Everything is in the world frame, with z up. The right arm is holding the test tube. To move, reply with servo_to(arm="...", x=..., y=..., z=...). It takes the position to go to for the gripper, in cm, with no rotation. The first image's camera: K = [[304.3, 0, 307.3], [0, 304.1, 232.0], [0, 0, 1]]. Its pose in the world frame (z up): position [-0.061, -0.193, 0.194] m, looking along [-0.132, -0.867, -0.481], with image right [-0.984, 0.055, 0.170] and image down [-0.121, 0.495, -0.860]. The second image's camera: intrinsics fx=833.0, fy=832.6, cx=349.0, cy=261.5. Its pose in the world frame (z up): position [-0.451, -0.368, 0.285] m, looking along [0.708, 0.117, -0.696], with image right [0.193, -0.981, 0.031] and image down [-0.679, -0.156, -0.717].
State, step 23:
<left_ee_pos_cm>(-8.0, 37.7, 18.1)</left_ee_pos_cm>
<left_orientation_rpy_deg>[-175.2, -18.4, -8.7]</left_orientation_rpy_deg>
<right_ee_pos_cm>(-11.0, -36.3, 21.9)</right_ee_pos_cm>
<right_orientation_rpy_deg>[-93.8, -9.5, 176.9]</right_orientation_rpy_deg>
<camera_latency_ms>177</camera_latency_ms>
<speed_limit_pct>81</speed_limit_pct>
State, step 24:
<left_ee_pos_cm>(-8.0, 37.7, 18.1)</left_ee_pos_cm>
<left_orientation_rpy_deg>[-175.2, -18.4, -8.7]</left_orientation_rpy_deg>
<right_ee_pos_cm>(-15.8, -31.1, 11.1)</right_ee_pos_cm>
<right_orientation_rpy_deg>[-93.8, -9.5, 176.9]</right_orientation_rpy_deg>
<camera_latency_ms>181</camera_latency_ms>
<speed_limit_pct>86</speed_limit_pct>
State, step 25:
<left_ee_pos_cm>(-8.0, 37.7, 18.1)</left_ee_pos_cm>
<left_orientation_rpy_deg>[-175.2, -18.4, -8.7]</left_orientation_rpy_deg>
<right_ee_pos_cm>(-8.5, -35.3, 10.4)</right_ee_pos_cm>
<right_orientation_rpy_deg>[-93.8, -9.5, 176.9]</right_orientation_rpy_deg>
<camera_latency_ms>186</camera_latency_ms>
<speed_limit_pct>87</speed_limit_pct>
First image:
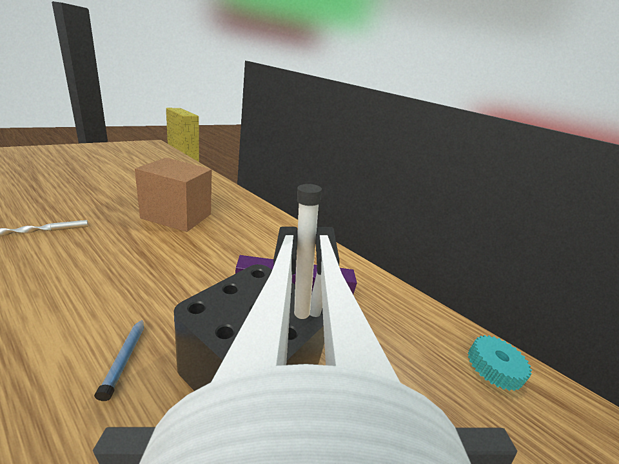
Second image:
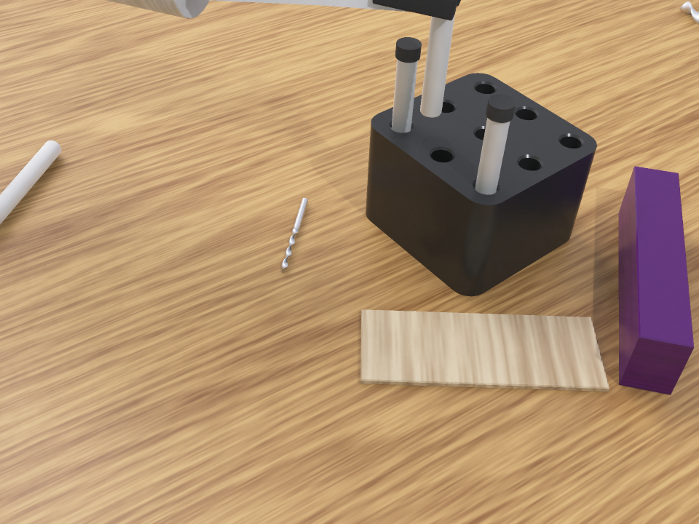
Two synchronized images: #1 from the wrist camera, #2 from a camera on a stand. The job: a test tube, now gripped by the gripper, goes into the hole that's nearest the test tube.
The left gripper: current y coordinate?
37.7 cm
